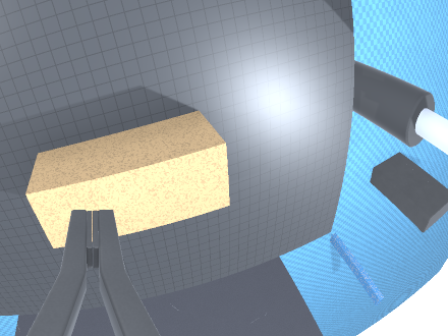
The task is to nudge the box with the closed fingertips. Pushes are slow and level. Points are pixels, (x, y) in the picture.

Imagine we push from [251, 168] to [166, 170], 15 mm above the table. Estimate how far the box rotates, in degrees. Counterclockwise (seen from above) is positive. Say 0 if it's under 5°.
0
